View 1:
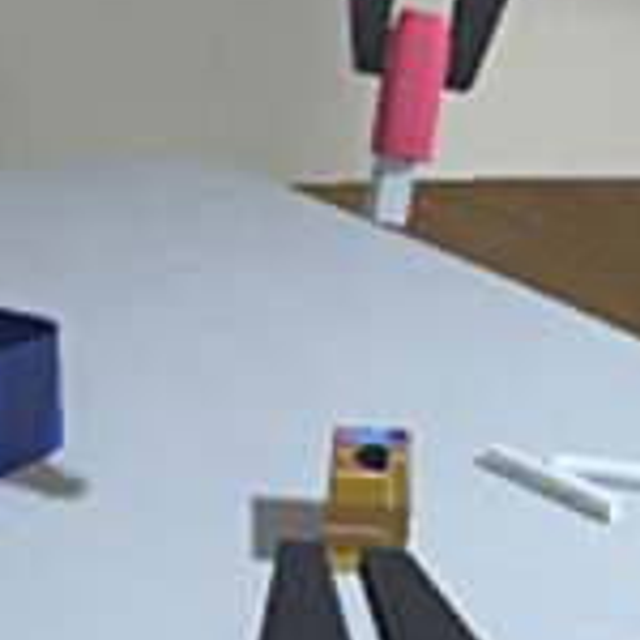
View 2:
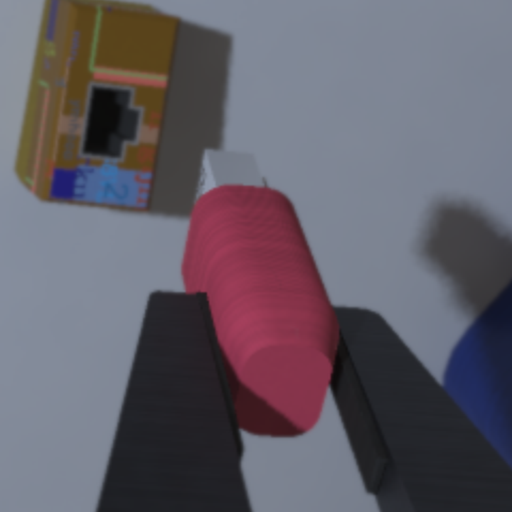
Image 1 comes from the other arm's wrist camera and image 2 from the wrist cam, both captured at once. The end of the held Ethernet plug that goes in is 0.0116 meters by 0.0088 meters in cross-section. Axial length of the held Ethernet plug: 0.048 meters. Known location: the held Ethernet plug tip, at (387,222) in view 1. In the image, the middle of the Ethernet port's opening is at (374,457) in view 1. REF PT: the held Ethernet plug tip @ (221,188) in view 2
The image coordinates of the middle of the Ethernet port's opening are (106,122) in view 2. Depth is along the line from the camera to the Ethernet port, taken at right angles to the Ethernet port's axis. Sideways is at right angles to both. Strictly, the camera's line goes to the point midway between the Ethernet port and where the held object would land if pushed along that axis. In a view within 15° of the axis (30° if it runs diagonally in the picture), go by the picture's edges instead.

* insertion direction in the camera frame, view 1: [0.06, 0.82, 0.57]
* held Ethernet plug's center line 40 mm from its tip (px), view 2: (269,349)
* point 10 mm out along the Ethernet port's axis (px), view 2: (121,130)
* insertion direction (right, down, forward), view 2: [-0.19, -0.25, 0.95]
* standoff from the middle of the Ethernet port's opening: 62.8 mm
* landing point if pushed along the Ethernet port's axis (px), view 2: (105,122)
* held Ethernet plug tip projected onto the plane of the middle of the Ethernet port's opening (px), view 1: (375,457)
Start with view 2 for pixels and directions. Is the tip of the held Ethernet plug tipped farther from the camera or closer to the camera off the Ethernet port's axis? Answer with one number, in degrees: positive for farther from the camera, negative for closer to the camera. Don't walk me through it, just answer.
1
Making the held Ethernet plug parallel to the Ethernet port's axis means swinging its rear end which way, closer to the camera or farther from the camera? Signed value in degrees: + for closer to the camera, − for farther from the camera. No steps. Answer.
-1
